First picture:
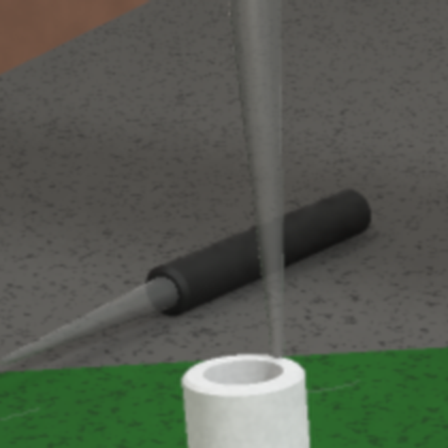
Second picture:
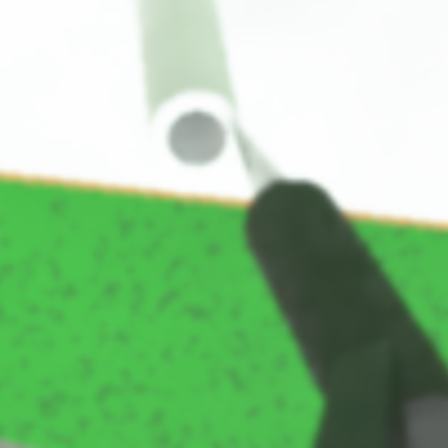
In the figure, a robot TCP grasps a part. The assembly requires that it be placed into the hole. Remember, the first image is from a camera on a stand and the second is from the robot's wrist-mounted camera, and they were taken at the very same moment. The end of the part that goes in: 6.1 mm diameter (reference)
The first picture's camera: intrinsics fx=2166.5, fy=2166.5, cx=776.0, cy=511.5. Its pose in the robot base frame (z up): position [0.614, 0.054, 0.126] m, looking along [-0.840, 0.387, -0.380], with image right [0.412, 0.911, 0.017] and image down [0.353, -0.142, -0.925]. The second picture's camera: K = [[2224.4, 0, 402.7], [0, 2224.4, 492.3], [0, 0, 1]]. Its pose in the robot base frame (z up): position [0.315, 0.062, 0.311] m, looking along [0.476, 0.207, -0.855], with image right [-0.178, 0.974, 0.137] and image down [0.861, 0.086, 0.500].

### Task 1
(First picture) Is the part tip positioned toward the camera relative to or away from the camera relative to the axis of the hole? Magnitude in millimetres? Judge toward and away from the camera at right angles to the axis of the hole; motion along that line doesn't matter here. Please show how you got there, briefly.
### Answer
The first picture: tip at (278, 356), hole at (243, 372)
The second picture: tip at (233, 122), hole at (196, 138)
Let g be the gap along the axis, d the offset away from the first picture's camera, and s the offset to the right in the first picture
s ≈ 3.4 mm
In the first picture it looks 1.3 mm out along the axis: 0.95 g + 0.31 d = 1.3
In the second picture it looks -1.3 mm out along the axis: 0.36 g - 0.83 d + 0.42 s = -1.3
Solving: g = 0.3 mm, d = 3.4 mm
=> Away, 3.4 mm
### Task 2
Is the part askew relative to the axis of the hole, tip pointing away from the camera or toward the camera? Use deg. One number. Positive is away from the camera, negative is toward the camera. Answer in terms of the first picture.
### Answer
-9
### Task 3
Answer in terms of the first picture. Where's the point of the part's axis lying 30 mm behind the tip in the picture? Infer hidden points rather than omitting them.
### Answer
(257, 47)
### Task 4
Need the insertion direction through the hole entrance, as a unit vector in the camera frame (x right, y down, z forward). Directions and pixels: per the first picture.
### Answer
[-0.02, 0.92, 0.38]
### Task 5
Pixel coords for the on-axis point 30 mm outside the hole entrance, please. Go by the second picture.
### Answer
(212, 239)
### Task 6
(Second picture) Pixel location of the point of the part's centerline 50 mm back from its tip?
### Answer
(297, 232)
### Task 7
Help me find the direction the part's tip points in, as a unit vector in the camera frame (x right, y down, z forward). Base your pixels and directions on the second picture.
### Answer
[-0.20, -0.37, 0.91]
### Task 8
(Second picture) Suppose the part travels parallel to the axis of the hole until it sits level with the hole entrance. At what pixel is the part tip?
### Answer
(233, 121)
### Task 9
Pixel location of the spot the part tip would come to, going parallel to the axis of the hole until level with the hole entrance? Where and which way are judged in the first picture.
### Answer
(278, 359)
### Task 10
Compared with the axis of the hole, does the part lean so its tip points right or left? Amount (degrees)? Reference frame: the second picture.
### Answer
Left, 4°
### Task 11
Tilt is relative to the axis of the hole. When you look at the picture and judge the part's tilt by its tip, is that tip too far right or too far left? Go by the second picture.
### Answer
The tip is too far left.
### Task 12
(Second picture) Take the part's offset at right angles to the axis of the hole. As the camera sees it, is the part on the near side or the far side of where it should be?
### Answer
the near side
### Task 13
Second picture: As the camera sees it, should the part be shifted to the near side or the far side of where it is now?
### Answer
the far side
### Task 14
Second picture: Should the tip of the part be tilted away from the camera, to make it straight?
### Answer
No
